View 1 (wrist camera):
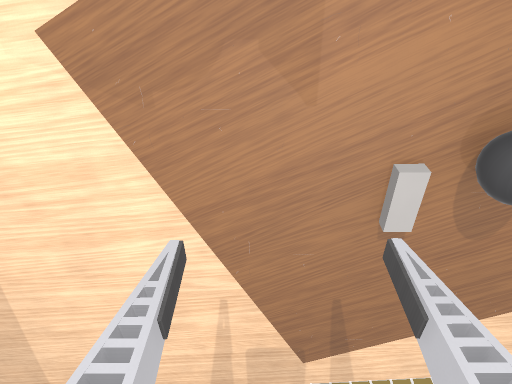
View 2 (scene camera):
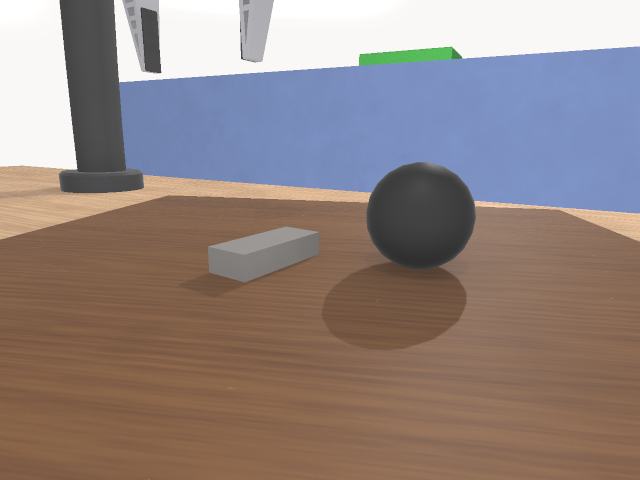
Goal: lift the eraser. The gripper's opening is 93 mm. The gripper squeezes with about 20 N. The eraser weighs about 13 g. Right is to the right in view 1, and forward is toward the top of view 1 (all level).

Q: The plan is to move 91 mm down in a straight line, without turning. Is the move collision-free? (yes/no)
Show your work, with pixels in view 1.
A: Path of the gripper's tip: (284, 248) to (276, 154)
Height above the table: 107 mm to 16 mm
Nothing is in the way.
Answer: yes
